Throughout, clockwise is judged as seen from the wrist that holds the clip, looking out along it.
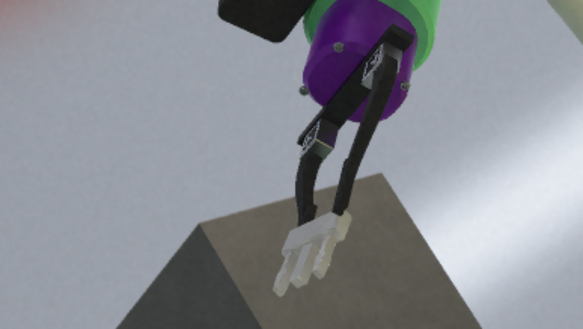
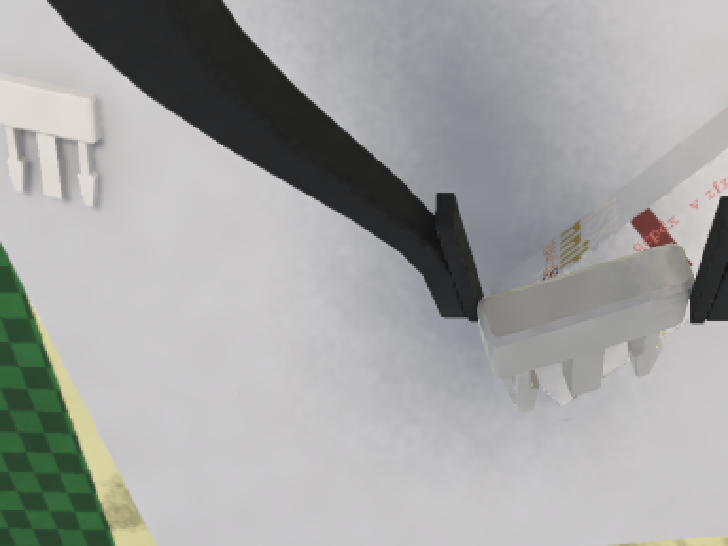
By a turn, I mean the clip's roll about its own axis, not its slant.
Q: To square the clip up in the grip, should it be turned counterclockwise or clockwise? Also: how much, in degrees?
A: Clockwise, 19.2 deg
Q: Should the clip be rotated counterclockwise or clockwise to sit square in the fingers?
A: Clockwise
